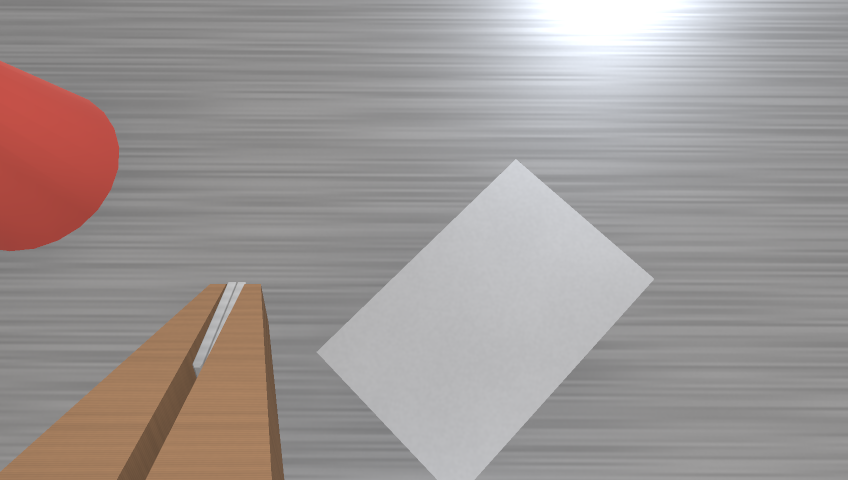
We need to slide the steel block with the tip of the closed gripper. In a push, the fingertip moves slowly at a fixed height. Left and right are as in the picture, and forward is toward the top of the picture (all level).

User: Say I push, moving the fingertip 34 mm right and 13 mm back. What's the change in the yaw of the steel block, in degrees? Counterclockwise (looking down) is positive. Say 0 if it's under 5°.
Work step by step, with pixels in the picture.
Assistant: The push goes from [241, 299] to [399, 359].
In the picture, it goes mostly right.
The center of mass is at [478, 331]. Projected to the push's height, it's at [476, 335].
The push's line passes below the center of mass.
Pushing right, below the center of mass, turns it counterclockwise.
Answer: 26

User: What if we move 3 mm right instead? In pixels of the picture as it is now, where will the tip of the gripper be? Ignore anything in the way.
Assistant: [256, 299]
